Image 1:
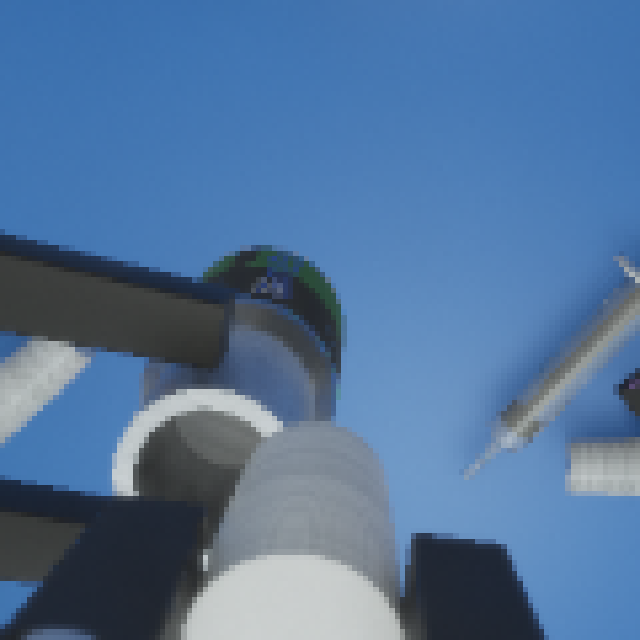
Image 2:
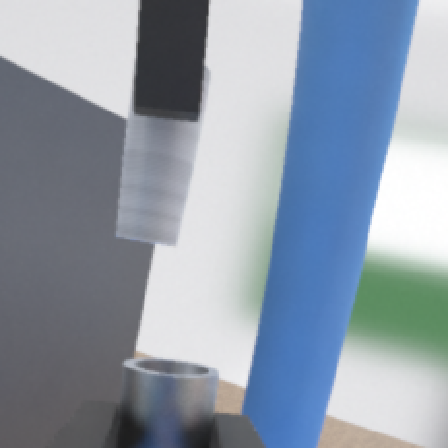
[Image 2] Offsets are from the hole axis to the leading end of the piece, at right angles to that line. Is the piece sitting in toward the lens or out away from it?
out

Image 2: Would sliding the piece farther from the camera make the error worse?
Yes

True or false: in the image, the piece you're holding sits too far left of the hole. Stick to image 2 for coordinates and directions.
True

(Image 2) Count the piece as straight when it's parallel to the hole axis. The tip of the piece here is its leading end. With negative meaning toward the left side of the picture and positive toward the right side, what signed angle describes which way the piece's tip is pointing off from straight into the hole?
-4°
